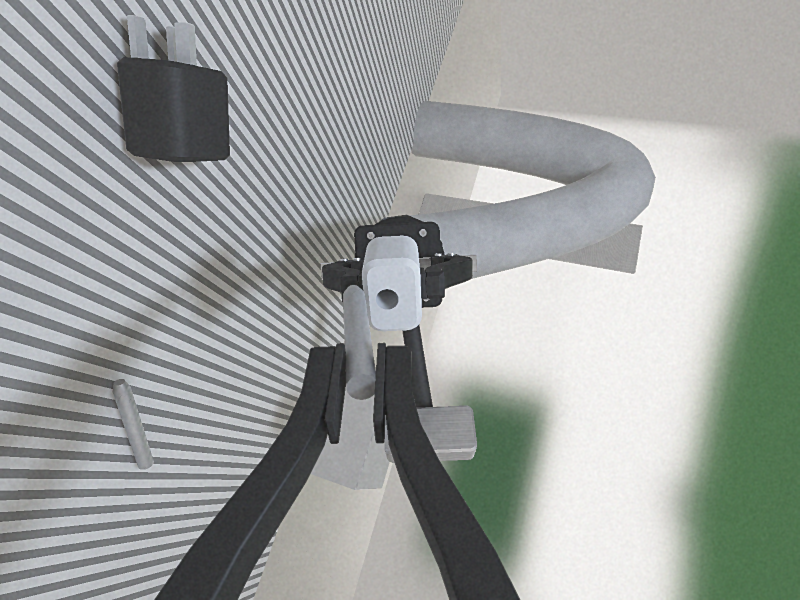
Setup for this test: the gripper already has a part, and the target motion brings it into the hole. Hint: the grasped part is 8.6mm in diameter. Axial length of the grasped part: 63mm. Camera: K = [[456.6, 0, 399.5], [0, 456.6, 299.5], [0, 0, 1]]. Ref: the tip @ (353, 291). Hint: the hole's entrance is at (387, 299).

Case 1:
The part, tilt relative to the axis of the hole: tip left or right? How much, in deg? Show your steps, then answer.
Tip at (353, 291)
50 mm back along its center line: (359, 361)
If it were straight, that would be at (337, 362)
The difference has a component of 21.5 px right
At about 3.35 px/mm, that's 21.5 / 3.35 = 6.4 mm
Its back end leans asin(6.4 / 50) = 7° that way, so its tip points left
So: 7° left
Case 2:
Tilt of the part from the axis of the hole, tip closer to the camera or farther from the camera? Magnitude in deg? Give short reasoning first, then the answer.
Tip at (353, 291)
50 mm back along its center line: (359, 361)
If it were straight, that would be at (337, 362)
The difference has a component of 3.6 px closer to the camera
At about 2.77 px/mm, that's 3.6 / 2.77 = 1.3 mm
Its back end leans asin(1.3 / 50) = 1° that way, so its tip points farther from the camera
So: 1° farther
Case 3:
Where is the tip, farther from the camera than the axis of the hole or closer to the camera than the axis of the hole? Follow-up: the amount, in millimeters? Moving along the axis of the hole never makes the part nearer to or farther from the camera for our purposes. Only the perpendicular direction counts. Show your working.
Tip at (353, 291), hole at (387, 299)
Gap along the axis ≈ 0.6 mm
Pushed straight in, it lands at (353, 290)
Its miss has a component of 4.1 px closer to the camera
Scale that way ≈ 2.24 px/mm
Offset = 4.1 / 2.24 = 1.8 mm
So: 1.8 mm closer
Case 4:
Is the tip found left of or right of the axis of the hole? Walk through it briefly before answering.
Tip at (353, 291), hole at (387, 299)
Gap along the axis ≈ 0.6 mm
Pushed straight in, it lands at (353, 290)
Its miss has a component of 34.6 px left
Scale that way ≈ 2.5 px/mm
Offset = 34.6 / 2.5 = 13.8 mm
So: left
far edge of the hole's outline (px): (385, 309)
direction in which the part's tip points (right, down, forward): [-0.13, -0.44, 0.89]
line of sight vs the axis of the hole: 26°
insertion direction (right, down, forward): [0.00, -0.45, 0.90]
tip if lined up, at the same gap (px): (387, 300)
